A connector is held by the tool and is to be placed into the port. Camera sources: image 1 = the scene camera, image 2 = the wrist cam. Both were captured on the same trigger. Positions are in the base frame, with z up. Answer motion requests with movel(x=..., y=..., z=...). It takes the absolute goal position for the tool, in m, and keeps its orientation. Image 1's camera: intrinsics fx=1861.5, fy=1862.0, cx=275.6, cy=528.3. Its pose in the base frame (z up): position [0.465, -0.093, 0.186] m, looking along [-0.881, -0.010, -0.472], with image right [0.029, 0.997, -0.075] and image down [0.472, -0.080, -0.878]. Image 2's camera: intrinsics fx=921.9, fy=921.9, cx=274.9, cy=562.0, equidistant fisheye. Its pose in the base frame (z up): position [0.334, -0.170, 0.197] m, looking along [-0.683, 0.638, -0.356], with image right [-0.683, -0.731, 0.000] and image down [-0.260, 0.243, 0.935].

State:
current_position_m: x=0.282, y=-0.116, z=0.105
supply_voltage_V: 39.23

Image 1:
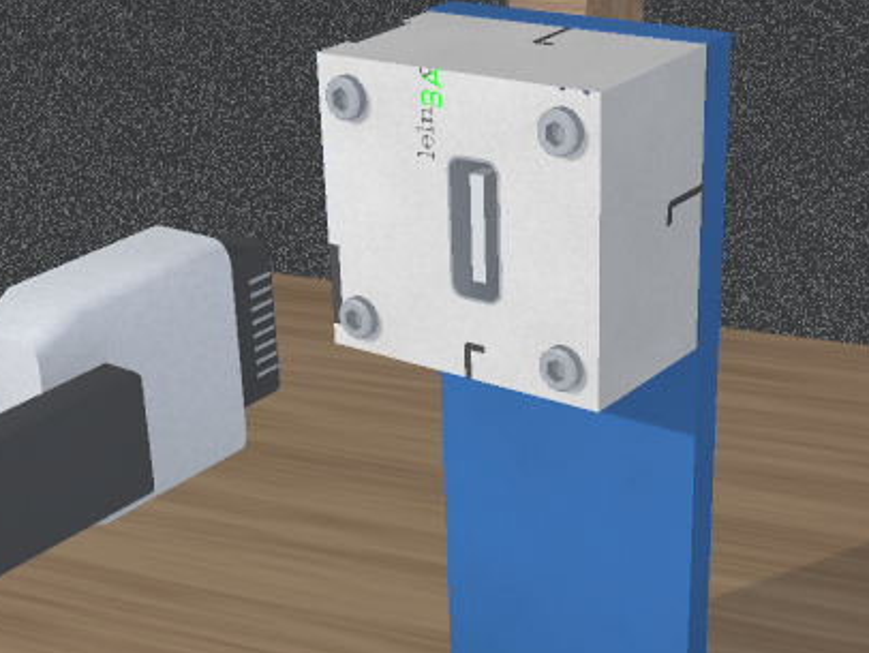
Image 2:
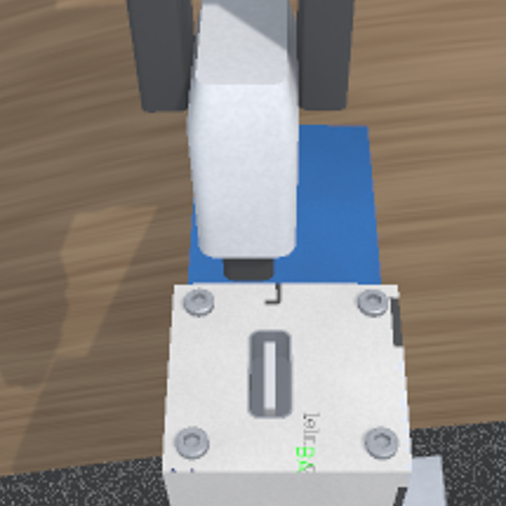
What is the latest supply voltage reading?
39.23 V

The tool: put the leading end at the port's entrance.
movel(x=0.245, y=-0.086, z=0.100)
